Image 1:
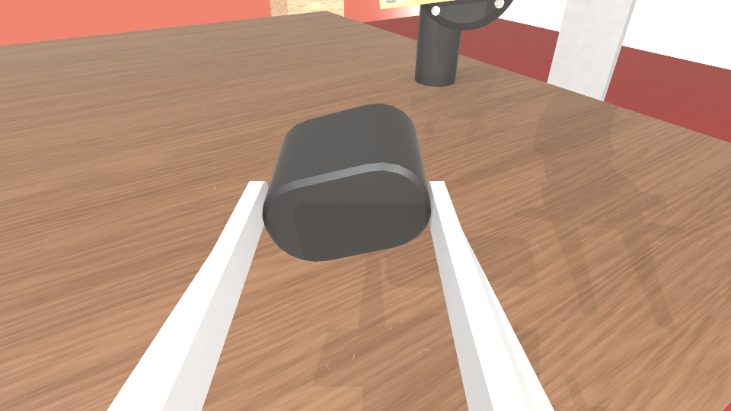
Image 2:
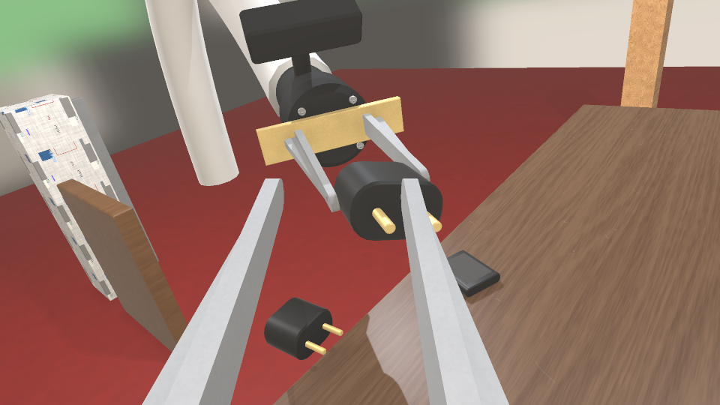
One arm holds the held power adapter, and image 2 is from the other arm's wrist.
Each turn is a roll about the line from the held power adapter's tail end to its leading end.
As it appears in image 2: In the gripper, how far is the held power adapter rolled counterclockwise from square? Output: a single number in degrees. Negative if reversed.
-15.5
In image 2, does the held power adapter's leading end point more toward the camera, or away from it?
toward
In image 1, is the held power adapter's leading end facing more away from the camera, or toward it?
away
